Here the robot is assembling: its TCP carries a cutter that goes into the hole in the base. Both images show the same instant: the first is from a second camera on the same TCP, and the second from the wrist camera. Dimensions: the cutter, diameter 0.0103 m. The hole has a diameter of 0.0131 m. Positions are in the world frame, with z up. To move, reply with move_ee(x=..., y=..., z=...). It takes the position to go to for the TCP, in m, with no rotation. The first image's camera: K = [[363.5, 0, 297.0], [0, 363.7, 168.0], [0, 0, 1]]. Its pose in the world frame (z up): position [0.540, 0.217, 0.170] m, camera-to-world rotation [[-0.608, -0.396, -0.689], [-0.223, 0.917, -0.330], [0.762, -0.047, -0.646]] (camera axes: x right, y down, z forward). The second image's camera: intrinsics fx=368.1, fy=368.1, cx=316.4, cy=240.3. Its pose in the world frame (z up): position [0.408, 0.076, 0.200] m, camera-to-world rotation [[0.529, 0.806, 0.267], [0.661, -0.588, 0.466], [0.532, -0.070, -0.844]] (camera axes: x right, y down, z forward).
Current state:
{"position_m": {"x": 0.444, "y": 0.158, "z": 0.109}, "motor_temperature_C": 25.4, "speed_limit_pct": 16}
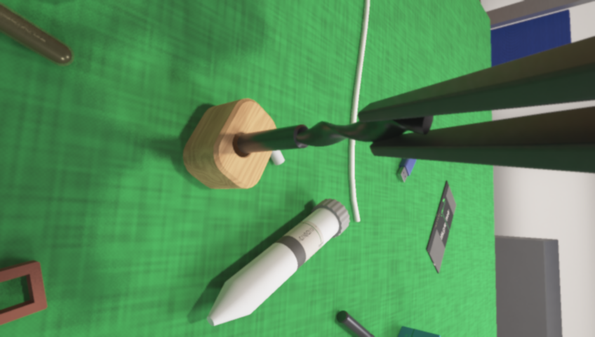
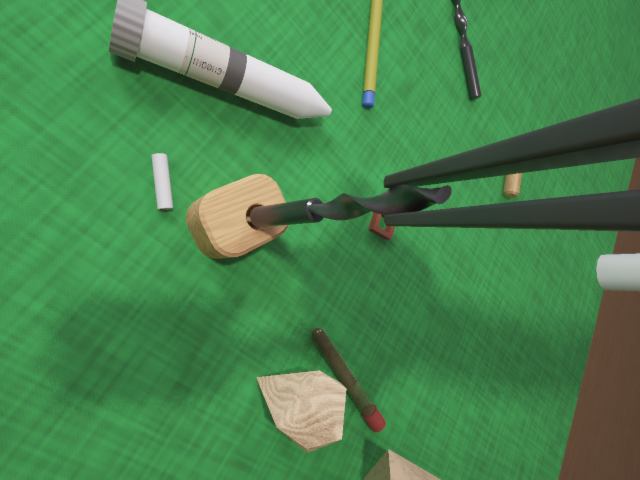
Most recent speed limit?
16%

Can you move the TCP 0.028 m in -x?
move_ee(x=0.416, y=0.158, z=0.109)
